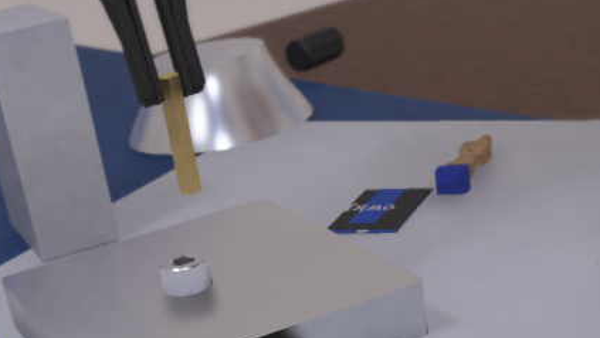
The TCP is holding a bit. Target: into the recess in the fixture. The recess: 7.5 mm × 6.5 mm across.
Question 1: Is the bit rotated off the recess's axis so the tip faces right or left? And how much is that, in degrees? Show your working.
Tip at [191, 191]
30 mm back along its center line: [169, 85]
If it were straight, that would be at [169, 84]
The difference has a component of 0.3 px left
At about 3.73 px/mm, that's 0.3 / 3.73 = 0.1 mm
Its upper end leans asin(0.1 / 30) = 0° that way
Answer: 0°
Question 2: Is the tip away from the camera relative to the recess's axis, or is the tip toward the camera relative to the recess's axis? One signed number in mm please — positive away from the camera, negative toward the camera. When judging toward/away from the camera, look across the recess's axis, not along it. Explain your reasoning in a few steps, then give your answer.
Tip at [191, 191], recess at [182, 260]
Gap along the axis ≈ 22.3 mm
Pushed straight in, it lands at [206, 265]
Its miss has a component of 9.6 px toward the camera
Scale that way ≈ 1.18 px/mm
Offset = 9.6 / 1.18 = 8.1 mm
Answer: -8.1
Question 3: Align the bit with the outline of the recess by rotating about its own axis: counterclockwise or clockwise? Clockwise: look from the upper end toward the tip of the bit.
Clockwise
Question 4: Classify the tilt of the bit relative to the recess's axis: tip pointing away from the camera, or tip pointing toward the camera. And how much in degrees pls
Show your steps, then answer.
If it were straight, the bit would be seen about 74° from end-on
It's seen about 73° from end-on
Its upper end leans 74 - 73 = 1° toward the camera, so its tip points away from the camera
Answer: Away, 1°
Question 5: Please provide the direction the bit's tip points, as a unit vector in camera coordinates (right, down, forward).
[0.17, 0.89, 0.43]
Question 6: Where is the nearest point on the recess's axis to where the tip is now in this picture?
[167, 187]
